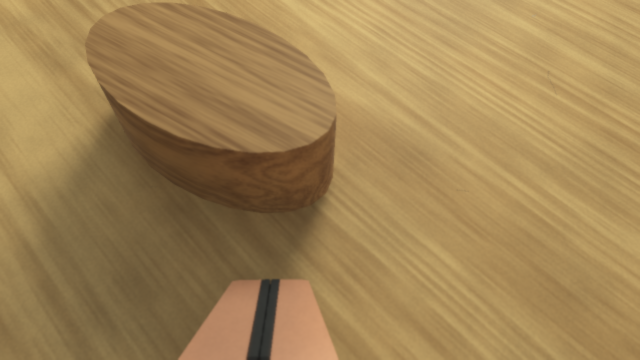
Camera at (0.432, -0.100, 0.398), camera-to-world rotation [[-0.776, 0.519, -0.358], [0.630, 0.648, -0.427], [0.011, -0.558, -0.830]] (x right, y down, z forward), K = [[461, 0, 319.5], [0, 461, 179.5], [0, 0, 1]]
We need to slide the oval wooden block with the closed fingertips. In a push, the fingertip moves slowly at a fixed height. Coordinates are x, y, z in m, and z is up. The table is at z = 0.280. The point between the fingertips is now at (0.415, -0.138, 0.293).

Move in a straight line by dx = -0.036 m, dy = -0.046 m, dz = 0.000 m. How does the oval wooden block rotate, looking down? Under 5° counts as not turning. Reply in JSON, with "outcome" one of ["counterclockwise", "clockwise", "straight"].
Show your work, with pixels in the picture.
The push goes from (271, 285) to (278, 105).
In the picture, it goes mostly up.
The center of mass is at (214, 104). Projected to the push's height, it's at (215, 109).
The push's line passes right of the center of mass.
Pushing up, right of the center of mass, turns it counterclockwise.
Answer: {"outcome": "counterclockwise"}
